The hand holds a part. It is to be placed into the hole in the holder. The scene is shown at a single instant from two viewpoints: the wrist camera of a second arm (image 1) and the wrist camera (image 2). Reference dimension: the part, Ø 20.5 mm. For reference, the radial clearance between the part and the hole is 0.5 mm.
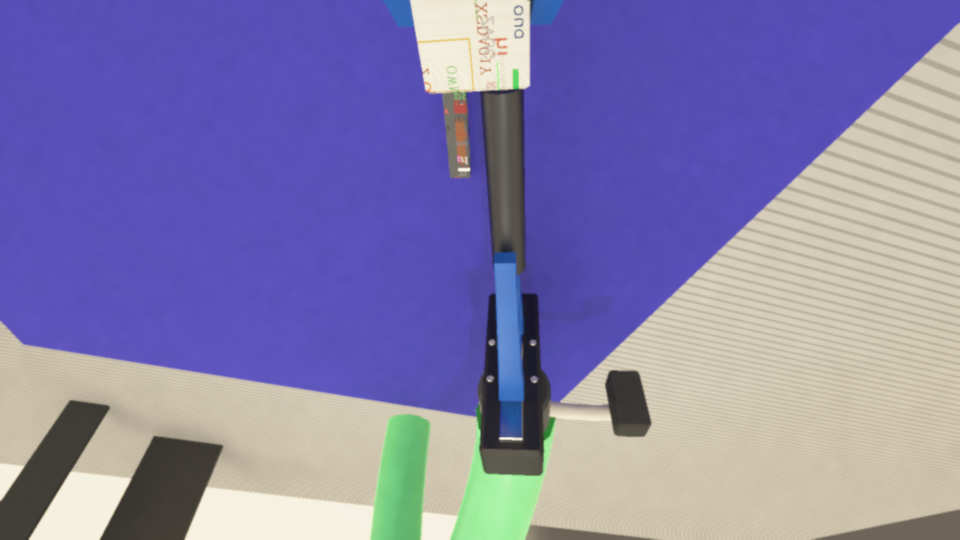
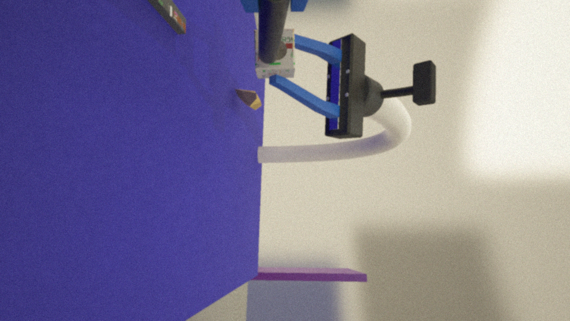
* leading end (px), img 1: [501, 86]
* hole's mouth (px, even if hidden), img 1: [482, 73]
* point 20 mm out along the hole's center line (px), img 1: [486, 116]
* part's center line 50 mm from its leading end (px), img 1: [505, 182]
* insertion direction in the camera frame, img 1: [-0.09, -0.70, -0.71]
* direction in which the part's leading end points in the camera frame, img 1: [-0.08, -0.76, -0.65]
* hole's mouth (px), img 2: [276, 49]
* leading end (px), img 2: [268, 53]
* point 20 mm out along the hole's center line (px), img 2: [276, 41]
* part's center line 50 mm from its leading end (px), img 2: [270, 31]
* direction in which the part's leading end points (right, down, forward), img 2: [-0.10, -0.03, 0.99]
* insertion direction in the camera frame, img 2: [0.00, -0.03, 1.00]
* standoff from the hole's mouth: 10 mm
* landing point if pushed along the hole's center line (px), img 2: [268, 57]
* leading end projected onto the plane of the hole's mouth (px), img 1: [500, 64]
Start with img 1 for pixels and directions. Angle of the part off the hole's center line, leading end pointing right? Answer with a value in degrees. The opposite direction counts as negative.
0
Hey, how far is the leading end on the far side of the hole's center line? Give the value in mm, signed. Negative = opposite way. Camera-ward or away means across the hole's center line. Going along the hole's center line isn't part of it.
8
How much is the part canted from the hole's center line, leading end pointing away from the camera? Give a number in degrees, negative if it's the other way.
5
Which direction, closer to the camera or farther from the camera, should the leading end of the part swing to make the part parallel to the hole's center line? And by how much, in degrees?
closer, 5 degrees
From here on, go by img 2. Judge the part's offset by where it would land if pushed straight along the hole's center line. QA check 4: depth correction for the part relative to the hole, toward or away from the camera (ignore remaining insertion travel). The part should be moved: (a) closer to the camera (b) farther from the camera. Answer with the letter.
b
